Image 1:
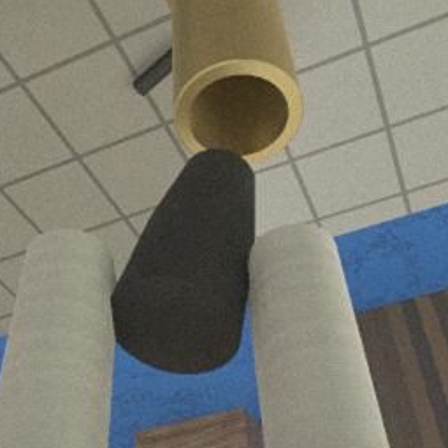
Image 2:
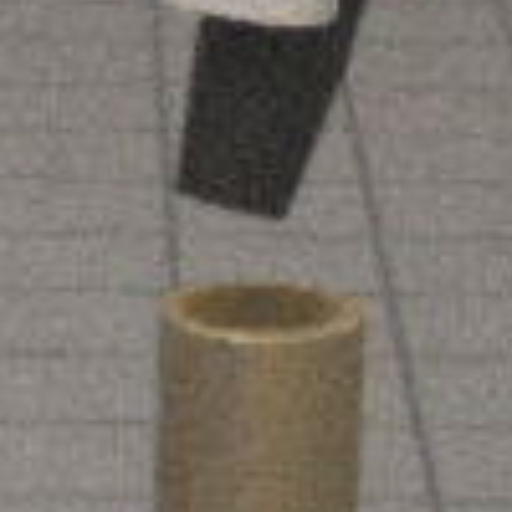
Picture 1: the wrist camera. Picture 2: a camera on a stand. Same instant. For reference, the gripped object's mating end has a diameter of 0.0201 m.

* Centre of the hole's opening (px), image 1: (238, 118)
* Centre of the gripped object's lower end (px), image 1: (218, 181)
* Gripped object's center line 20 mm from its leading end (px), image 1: (200, 240)
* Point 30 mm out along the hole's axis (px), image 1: (251, 222)
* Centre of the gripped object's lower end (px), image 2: (230, 203)
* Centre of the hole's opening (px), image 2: (261, 308)
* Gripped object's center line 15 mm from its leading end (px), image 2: (260, 92)
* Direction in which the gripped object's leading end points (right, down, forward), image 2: [-0.25, 0.95, 0.17]
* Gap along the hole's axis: 12 mm
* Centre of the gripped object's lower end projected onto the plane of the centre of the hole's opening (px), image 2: (227, 292)
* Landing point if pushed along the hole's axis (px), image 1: (215, 143)
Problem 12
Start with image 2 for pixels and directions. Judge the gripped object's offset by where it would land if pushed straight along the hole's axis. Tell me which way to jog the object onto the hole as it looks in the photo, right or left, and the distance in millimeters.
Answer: Right, 4 millimeters
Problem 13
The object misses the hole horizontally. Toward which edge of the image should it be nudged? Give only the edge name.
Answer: right
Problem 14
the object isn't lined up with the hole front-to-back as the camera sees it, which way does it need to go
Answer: forward, toward the camera
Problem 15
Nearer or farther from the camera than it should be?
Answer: farther
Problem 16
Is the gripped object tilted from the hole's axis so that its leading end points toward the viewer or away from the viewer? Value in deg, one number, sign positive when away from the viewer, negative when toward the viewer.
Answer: -9
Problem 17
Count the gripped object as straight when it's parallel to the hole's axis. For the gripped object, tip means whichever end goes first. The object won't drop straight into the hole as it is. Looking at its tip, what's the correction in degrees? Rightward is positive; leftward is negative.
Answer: +14°
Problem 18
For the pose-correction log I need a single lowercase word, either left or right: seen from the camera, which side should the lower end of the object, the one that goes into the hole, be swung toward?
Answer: right
